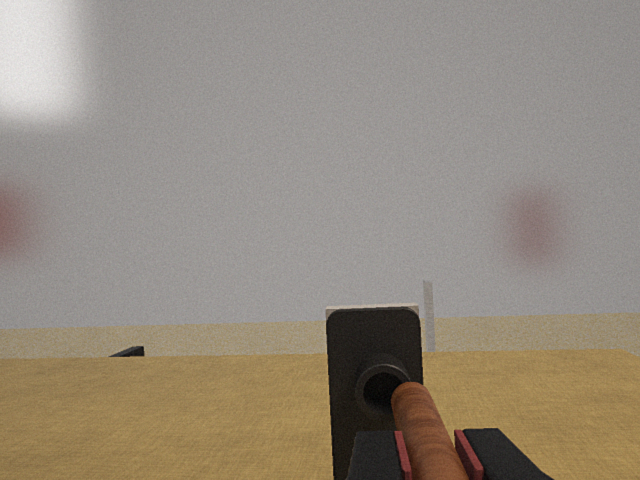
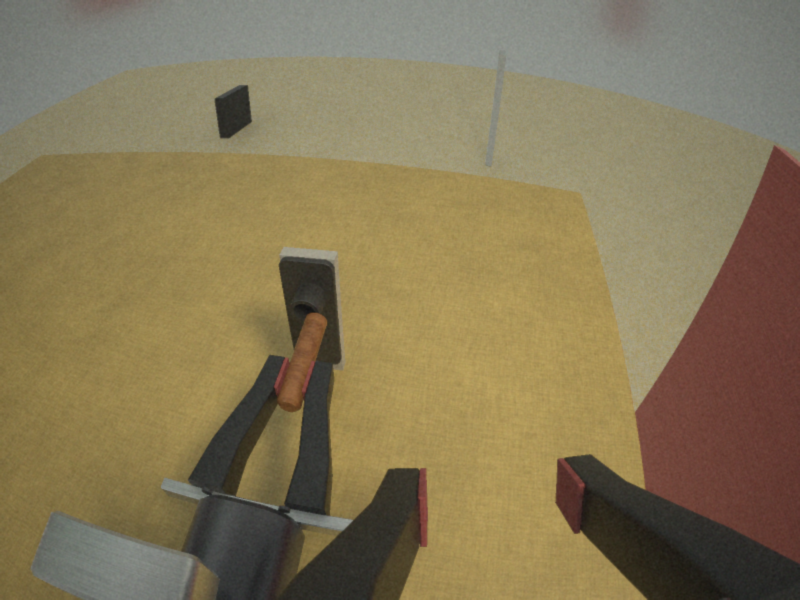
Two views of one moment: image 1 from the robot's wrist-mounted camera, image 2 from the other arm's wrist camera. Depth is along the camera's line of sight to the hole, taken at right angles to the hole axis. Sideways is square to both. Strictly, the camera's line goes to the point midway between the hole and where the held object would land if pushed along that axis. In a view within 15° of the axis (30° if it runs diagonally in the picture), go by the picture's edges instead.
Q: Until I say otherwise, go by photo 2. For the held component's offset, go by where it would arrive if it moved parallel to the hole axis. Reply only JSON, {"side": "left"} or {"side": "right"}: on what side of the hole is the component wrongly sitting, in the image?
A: {"side": "right"}
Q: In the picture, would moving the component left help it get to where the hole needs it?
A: Yes
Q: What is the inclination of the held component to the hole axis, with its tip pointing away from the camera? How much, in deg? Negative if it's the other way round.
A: -2
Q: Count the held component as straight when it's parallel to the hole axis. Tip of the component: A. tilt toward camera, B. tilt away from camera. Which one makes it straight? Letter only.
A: B
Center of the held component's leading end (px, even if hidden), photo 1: (410, 399)
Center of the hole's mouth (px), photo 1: (384, 393)
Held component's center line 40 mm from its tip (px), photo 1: (431, 462)
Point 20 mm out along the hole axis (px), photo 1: (388, 415)
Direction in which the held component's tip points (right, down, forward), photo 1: [0.06, -0.04, 1.00]
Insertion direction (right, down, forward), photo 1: [0.07, 0.00, 1.00]
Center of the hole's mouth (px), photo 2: (304, 312)
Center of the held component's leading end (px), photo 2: (317, 318)
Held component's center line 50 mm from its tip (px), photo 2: (294, 387)
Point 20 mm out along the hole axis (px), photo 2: (294, 336)
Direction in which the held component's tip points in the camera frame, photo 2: [0.12, -0.69, 0.72]
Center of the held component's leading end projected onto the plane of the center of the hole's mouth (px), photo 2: (318, 316)
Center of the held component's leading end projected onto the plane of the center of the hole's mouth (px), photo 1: (410, 397)
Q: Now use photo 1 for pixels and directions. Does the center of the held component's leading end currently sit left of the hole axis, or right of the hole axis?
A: Right
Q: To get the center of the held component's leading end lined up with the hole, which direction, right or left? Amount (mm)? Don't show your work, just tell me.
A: Left, 8 mm
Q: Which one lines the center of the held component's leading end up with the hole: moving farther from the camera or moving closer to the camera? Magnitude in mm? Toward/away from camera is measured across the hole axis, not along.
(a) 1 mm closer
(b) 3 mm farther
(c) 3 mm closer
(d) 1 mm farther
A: c
